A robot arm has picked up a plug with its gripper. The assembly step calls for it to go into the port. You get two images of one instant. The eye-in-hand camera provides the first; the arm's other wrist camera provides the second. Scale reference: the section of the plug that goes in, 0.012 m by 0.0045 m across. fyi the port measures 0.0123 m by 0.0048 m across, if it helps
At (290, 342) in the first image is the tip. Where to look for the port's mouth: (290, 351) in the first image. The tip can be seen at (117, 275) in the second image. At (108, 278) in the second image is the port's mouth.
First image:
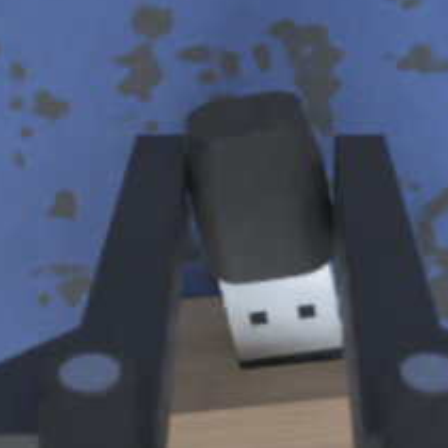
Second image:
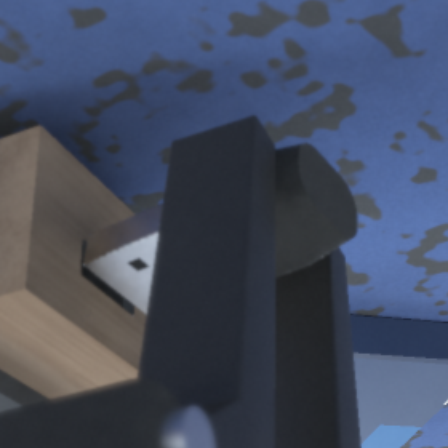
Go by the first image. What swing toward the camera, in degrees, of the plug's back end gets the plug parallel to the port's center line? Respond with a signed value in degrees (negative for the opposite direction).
-3
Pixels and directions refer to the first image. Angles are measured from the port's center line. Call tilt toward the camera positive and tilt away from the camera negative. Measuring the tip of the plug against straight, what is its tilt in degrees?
-3°
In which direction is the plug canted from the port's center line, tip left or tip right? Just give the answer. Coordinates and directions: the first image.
Right
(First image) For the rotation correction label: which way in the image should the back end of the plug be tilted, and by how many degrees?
Right, 10°
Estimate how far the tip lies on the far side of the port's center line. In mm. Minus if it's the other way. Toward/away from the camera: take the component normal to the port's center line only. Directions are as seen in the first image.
0.0
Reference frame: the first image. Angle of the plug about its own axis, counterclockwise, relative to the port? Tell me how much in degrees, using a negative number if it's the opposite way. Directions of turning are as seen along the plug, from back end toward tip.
-9
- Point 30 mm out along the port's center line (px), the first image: (293, 112)
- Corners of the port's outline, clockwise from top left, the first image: (233, 344), (339, 334), (349, 359), (239, 370)
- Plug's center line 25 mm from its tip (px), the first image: (251, 153)
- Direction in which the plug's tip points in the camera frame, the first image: [0.17, 0.85, 0.49]
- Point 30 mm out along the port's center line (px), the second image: (342, 212)
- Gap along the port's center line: 1.2 mm
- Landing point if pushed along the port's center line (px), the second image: (108, 278)
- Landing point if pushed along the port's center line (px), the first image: (290, 351)
